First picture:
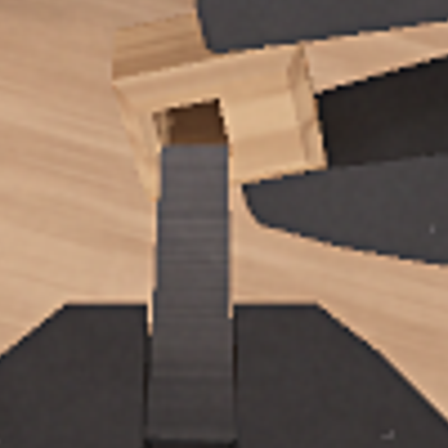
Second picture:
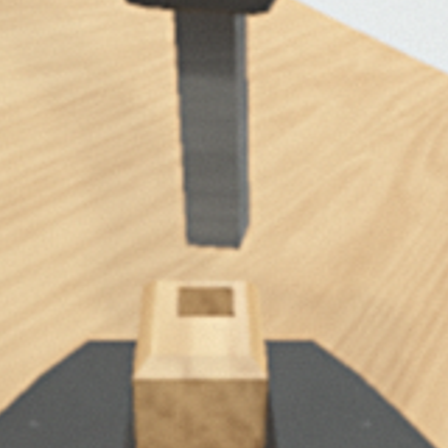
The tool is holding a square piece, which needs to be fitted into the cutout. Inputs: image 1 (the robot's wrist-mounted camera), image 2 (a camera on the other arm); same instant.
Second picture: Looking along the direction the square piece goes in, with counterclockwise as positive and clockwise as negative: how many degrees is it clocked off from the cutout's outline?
-13°
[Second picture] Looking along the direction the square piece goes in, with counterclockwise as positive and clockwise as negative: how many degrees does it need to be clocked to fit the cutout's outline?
13°
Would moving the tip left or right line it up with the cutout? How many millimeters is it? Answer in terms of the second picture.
Left, 1.8 mm
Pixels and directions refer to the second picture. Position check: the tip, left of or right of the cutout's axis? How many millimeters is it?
Right, 1.8 mm
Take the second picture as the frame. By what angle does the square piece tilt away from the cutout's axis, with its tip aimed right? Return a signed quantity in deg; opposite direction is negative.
2
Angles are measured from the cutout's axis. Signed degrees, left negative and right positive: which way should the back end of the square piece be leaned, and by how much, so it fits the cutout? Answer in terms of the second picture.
+2°
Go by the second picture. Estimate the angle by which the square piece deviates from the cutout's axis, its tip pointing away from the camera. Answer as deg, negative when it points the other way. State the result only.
-1
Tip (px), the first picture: [194, 171]
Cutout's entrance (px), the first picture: [192, 134]
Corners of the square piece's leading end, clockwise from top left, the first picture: [160, 143], [228, 143], [227, 198], [161, 198]
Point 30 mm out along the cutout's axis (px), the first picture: [193, 282]
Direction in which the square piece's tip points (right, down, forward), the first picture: [0.00, -0.61, 0.79]
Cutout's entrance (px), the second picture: [205, 301]
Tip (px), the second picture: [218, 236]
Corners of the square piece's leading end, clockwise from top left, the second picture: [198, 222], [250, 225], [240, 251], [185, 247]
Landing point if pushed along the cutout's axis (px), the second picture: [217, 304]
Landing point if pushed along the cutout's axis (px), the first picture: [194, 120]
